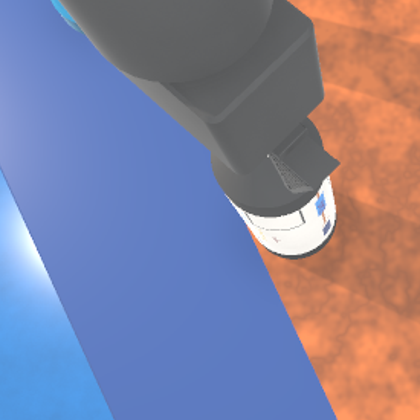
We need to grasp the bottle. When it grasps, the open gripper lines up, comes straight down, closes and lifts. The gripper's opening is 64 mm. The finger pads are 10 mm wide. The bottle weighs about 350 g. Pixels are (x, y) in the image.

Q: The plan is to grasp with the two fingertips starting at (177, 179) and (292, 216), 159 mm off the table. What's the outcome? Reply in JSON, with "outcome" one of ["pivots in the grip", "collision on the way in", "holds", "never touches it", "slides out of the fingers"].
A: {"outcome": "never touches it"}
